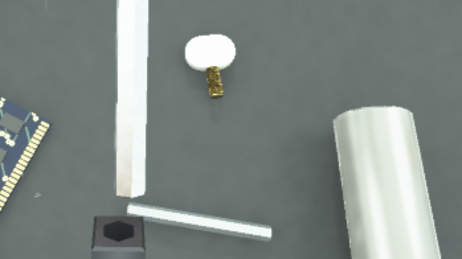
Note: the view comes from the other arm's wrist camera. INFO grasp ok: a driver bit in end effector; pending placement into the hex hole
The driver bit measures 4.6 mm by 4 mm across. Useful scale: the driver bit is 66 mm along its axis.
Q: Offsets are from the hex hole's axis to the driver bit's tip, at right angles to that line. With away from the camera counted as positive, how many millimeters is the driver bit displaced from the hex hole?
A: 1 mm
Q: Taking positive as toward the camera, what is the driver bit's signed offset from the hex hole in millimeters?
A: -1 mm
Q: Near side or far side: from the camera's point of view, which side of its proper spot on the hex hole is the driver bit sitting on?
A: Far side
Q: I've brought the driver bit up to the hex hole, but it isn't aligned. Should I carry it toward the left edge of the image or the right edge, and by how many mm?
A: The left edge, 1 mm
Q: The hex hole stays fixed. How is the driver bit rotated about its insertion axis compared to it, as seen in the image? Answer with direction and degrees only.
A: counterclockwise 8.4 degrees
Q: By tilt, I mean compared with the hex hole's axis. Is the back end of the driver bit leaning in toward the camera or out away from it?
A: away
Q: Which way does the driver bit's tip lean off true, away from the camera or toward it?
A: Toward
